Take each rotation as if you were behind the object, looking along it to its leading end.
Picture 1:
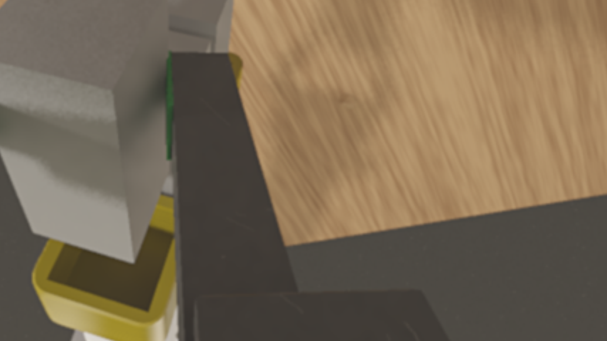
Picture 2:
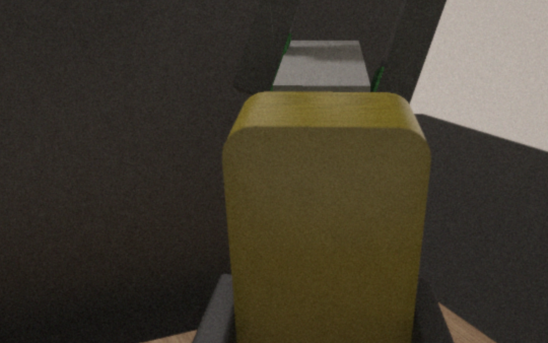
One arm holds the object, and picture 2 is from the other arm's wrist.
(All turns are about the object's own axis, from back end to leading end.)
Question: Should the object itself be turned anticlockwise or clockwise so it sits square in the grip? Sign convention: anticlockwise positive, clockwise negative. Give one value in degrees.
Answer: 19

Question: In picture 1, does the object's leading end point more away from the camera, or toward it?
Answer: Away

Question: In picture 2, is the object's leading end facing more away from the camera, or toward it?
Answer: Toward
